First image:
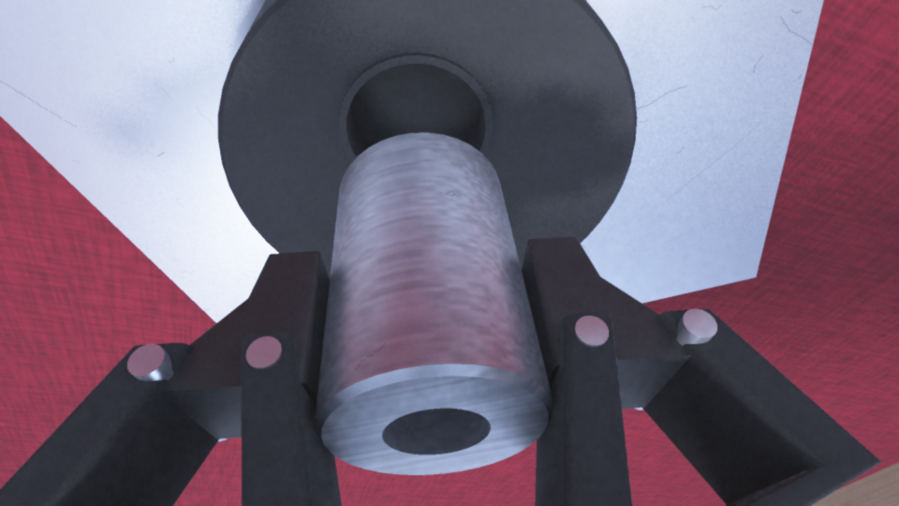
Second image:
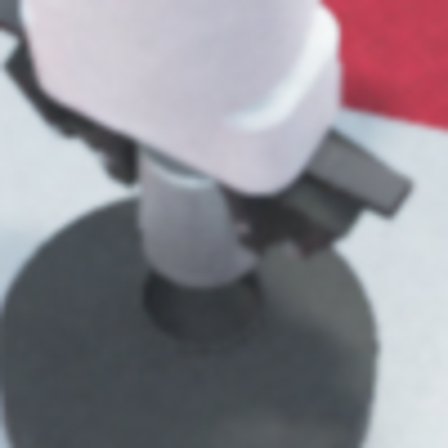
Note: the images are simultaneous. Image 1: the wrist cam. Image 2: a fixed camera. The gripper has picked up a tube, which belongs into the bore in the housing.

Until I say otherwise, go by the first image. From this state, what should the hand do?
It's lined up and straight, so guide it straight in.
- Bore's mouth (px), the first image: (416, 131)
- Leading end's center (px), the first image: (421, 202)
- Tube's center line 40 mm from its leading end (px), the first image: (432, 371)
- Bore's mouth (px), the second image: (202, 294)
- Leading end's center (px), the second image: (203, 236)
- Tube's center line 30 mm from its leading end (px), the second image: (201, 174)
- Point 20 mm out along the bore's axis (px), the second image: (202, 254)
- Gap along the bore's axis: 28.6 mm
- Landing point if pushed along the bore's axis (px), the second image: (203, 294)
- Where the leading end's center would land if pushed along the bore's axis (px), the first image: (417, 130)
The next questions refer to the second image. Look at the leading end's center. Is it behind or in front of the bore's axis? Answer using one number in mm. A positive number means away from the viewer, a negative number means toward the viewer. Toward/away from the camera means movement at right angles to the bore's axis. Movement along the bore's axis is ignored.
0.2
